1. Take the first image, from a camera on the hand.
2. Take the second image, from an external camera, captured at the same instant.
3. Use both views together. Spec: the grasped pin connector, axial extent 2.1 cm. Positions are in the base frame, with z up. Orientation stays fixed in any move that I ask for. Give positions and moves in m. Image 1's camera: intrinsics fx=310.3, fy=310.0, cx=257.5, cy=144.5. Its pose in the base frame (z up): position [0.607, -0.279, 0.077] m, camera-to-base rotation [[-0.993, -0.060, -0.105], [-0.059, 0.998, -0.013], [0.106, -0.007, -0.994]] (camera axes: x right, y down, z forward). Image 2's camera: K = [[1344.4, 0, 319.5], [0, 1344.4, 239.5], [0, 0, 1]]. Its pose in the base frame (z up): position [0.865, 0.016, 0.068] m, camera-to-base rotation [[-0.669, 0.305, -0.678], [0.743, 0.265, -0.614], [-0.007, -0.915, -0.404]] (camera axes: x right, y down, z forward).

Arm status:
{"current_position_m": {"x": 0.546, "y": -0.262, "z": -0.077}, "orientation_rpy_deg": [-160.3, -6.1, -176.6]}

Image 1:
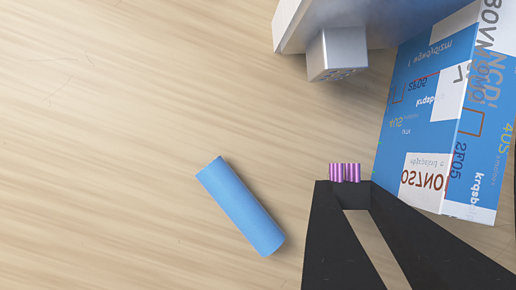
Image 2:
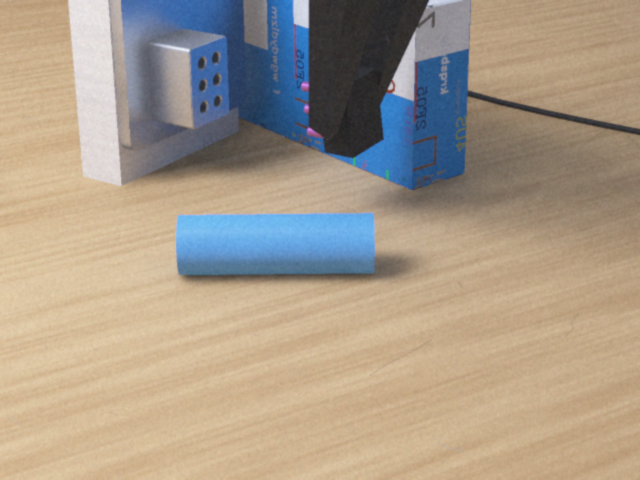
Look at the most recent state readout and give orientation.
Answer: [-160.3, -6.1, -176.6]
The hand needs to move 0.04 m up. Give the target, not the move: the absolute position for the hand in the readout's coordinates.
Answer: {"x": 0.546, "y": -0.262, "z": -0.037}
